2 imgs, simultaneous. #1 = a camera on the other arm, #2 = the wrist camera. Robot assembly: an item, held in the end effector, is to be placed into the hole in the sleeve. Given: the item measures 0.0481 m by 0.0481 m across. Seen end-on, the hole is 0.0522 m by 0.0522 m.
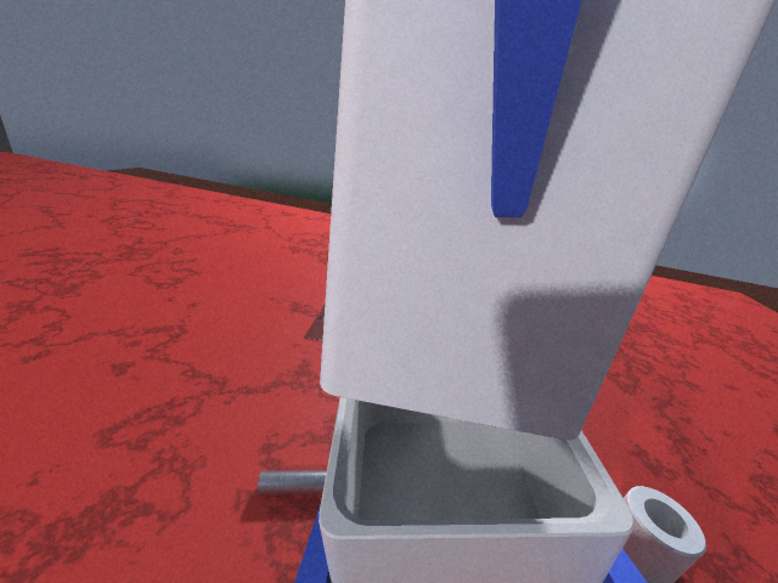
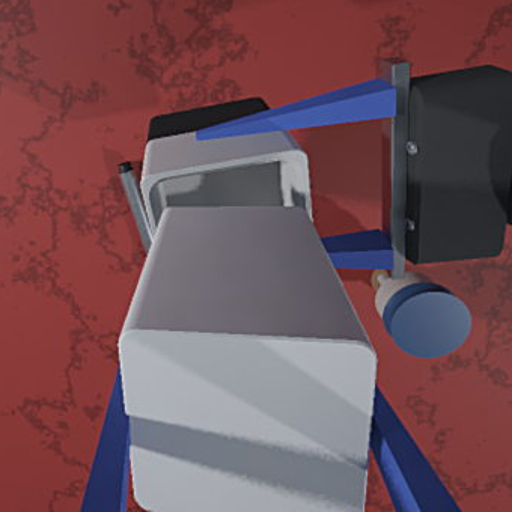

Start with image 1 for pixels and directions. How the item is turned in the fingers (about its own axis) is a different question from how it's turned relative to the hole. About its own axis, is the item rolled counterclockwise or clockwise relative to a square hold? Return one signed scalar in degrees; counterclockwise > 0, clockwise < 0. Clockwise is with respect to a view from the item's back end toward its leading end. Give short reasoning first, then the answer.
Across its leading end, its midline runs from (346, 331) to (543, 366)
Square in the fingers, that would run from (347, 329) to (544, 369)
So it's rolled about 2° counterclockwise
=> 2
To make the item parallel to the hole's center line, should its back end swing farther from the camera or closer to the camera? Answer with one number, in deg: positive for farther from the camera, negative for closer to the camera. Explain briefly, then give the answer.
If it were straight, the item would be seen about 53° from end-on
It's seen about 60° from end-on
Its back end leans 60 - 53 = 7° farther from the camera, so its leading end points closer to the camera
=> -7
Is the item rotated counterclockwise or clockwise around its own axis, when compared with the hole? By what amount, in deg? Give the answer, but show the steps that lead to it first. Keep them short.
Across its leading end, its midline runs from (346, 331) to (543, 366)
Matched to the hole, that would run from (344, 337) to (538, 359)
So it's rolled about 7° clockwise
=> clockwise, 7 degrees
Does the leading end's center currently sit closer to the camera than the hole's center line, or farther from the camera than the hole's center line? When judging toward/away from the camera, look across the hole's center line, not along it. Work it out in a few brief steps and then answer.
Image 1: leading end at (443, 348), hole at (452, 408)
Image 2: leading end at (234, 270), hole at (232, 233)
Let g be the gap along the axis, d the offset away from image 1's camera, and s the offset to the right in image 1
s ≈ -3.6 mm
In image 1 it looks 13.2 mm out along the axis: 0.69 g + 0.72 d + 0.02 s = 13.2
In image 2 it looks -2.4 mm across the axis (right is positive): -0.96 d + 0.27 s = -2.4
Solving: g = 17.7 mm, d = 1.5 mm
=> farther
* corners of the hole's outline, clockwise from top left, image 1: (360, 348), (518, 346), (612, 511), (338, 515)
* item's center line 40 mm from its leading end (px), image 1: (481, 176)
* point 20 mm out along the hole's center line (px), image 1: (458, 346)
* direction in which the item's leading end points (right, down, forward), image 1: [-0.14, 0.92, 0.37]
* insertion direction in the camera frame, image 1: [0.01, 0.89, 0.46]
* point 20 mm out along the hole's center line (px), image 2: (240, 267)
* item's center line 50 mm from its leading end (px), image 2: (239, 387)
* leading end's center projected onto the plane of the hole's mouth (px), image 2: (227, 241)
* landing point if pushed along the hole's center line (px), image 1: (439, 401)
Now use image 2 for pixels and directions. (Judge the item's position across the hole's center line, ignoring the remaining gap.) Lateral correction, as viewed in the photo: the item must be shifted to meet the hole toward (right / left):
Right
